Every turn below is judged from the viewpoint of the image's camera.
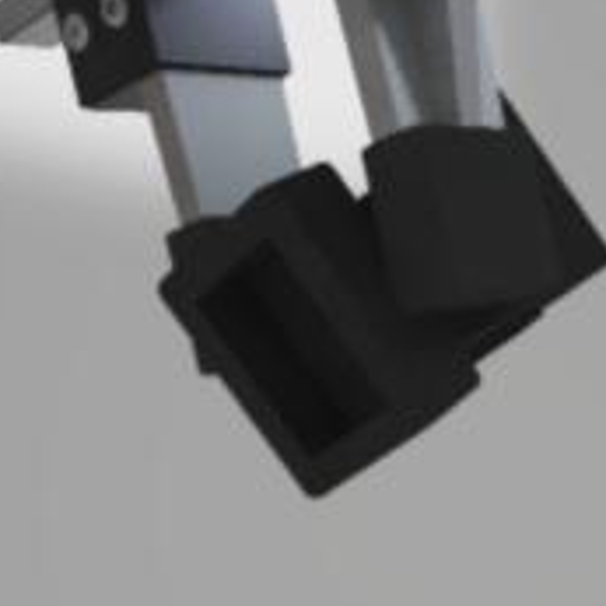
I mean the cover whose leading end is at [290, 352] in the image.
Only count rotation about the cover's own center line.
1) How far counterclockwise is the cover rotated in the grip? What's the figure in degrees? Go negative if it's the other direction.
15

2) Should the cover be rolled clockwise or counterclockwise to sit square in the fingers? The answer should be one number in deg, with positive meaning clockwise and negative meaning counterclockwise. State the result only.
15

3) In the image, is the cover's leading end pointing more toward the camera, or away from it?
toward
